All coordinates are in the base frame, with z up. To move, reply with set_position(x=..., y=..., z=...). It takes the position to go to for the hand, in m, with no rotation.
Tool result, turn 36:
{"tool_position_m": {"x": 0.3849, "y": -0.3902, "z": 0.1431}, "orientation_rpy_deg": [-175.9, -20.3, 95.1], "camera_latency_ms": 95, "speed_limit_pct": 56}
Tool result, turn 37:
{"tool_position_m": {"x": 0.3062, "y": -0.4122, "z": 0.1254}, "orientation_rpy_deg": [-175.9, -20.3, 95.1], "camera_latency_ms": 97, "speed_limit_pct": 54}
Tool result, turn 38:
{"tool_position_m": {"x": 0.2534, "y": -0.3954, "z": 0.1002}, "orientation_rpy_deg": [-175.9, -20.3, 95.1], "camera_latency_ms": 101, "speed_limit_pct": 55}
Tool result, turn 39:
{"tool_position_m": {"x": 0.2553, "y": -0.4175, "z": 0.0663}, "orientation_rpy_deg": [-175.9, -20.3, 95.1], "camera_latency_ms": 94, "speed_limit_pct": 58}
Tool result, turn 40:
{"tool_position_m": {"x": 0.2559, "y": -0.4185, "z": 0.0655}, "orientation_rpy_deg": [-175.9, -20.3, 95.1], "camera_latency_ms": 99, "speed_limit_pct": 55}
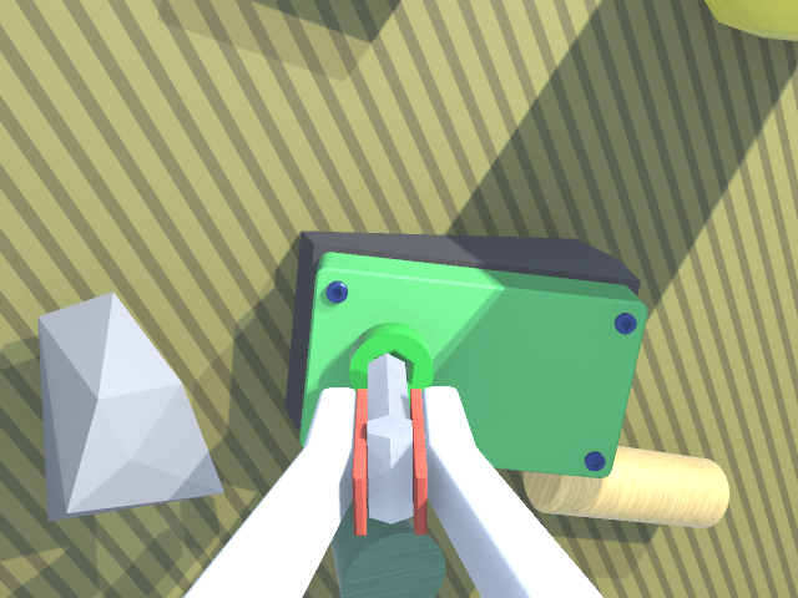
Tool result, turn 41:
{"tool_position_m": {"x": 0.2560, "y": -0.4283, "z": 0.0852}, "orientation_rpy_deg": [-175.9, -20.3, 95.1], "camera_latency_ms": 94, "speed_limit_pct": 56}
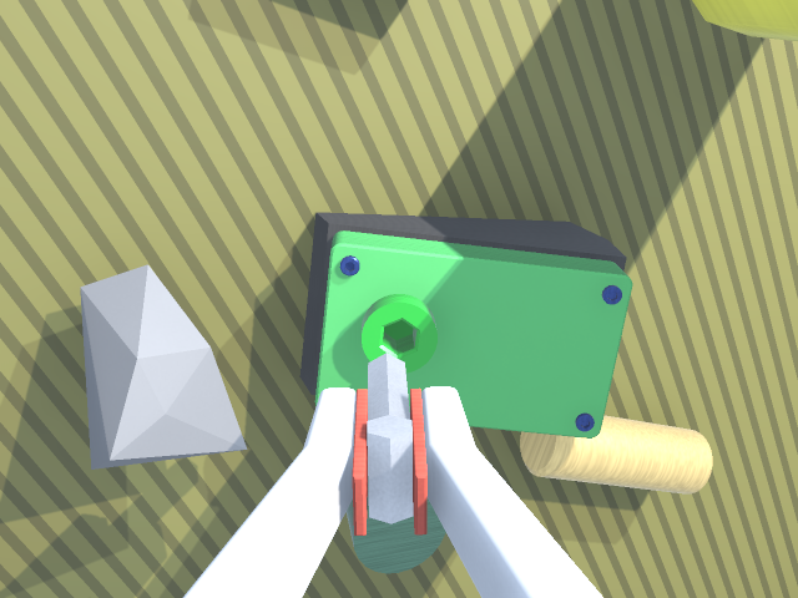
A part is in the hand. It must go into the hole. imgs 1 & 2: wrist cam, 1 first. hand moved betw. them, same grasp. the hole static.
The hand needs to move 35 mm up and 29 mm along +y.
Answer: set_position(x=0.2560, y=-0.3993, z=0.1202)
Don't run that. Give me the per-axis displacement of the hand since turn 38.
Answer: {"x": 0.0026, "y": -0.0329, "z": -0.0150}
